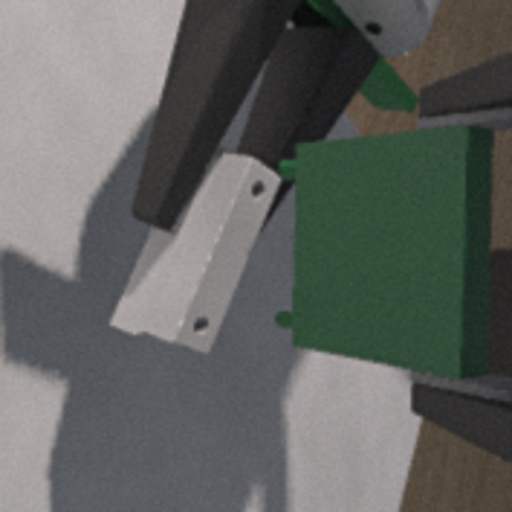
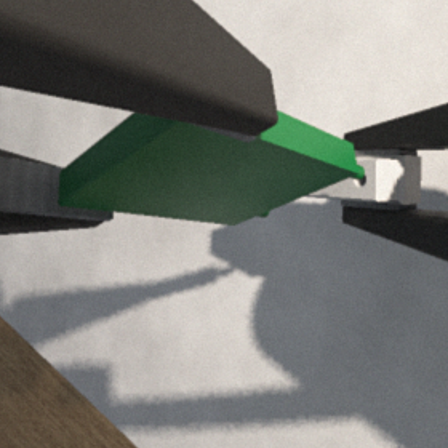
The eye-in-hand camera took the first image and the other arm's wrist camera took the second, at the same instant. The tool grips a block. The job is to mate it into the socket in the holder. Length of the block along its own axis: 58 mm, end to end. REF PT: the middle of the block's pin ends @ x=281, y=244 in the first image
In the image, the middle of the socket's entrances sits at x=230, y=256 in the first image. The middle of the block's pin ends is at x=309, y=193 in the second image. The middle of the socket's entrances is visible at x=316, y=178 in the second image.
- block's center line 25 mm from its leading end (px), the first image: x=354, y=247
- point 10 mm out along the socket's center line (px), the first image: x=259, y=264
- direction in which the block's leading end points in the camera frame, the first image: [-0.70, -0.03, 0.72]
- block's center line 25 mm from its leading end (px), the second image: x=245, y=178
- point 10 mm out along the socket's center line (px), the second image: x=293, y=178
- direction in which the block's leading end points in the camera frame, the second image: [0.61, 0.18, 0.77]
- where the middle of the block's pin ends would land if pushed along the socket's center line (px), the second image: x=331, y=193
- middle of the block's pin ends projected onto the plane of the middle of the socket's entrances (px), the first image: x=252, y=237
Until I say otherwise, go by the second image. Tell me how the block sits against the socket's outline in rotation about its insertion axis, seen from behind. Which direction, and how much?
Counterclockwise, 22 degrees
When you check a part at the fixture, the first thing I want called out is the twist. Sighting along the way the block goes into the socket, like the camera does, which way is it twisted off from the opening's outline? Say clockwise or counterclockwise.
counterclockwise
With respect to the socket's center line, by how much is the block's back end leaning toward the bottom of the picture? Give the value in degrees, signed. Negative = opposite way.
-10
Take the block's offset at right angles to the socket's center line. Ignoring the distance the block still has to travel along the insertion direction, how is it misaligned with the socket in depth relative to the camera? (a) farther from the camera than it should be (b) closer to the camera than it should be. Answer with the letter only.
b
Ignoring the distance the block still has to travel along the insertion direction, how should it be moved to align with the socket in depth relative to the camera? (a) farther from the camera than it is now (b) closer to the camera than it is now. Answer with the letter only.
a
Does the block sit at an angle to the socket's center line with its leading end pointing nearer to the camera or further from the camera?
further
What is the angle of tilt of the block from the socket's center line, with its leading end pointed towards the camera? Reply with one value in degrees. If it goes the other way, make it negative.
-5
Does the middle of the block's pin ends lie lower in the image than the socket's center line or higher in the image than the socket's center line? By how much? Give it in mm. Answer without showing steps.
4.8 mm lower
